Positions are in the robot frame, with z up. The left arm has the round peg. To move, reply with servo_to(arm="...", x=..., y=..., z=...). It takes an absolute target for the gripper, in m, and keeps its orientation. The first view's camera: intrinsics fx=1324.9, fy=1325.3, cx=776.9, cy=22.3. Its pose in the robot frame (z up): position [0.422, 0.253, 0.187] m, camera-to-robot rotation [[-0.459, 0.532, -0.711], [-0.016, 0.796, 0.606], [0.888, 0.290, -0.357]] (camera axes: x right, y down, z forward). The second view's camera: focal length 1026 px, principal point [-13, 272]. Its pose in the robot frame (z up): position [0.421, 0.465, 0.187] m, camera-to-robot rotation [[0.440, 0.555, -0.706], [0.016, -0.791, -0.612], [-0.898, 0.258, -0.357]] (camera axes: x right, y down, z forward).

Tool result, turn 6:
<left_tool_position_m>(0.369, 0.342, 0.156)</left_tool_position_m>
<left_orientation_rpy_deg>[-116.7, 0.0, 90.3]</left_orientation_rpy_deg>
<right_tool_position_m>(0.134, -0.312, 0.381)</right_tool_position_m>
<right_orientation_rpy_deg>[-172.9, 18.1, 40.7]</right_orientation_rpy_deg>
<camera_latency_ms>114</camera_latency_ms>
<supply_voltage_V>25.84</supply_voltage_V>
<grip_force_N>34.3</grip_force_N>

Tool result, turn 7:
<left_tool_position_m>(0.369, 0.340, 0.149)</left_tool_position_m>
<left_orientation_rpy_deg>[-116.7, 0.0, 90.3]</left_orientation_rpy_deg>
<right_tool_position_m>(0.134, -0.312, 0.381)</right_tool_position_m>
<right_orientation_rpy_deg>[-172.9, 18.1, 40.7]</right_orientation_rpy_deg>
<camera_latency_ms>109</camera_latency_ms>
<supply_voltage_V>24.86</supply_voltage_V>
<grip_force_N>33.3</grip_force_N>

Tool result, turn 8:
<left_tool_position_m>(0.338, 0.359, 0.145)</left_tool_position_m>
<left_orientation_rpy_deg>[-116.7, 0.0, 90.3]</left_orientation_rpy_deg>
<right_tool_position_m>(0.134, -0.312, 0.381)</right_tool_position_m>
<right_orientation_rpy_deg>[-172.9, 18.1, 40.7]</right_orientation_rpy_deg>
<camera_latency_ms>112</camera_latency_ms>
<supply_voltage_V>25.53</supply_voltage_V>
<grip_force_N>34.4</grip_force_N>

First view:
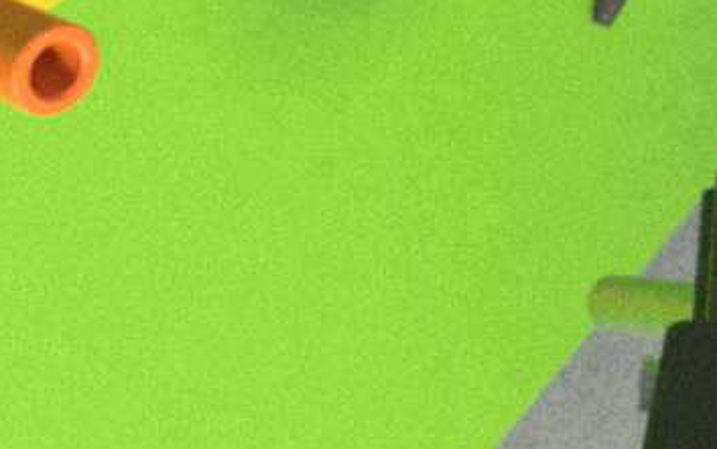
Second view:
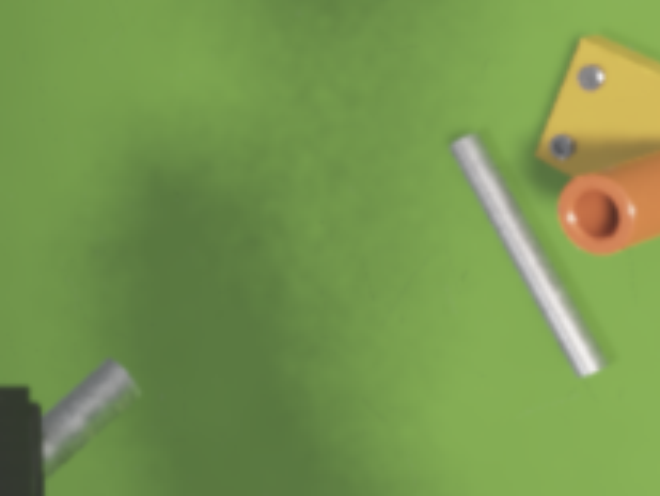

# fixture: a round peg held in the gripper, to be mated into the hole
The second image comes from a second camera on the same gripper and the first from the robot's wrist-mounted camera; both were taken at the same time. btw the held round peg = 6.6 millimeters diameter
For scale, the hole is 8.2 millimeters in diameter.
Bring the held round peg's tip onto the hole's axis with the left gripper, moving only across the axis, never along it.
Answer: servo_to(arm="left", x=0.339, y=0.359, z=0.145)

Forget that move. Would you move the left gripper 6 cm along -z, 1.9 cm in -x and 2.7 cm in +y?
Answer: servo_to(arm="left", x=0.319, y=0.386, z=0.085)
